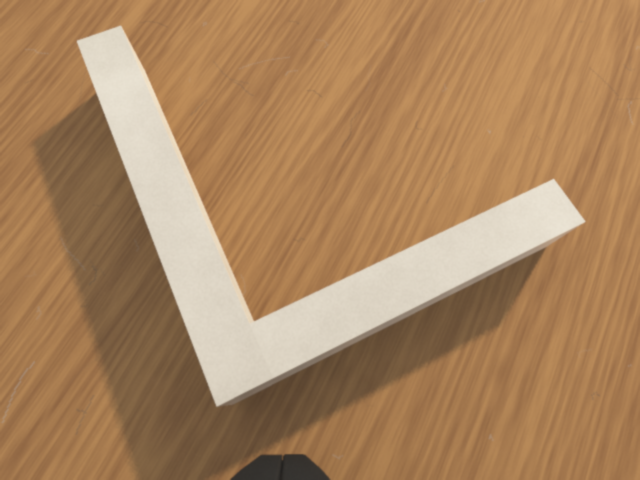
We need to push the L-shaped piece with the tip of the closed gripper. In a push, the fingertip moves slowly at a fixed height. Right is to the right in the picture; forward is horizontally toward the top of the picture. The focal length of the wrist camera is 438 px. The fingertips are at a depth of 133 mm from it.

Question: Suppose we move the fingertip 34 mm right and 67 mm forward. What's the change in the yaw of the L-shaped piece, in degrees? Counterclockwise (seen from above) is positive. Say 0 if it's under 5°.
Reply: 15

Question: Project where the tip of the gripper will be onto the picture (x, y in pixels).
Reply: (385, 249)
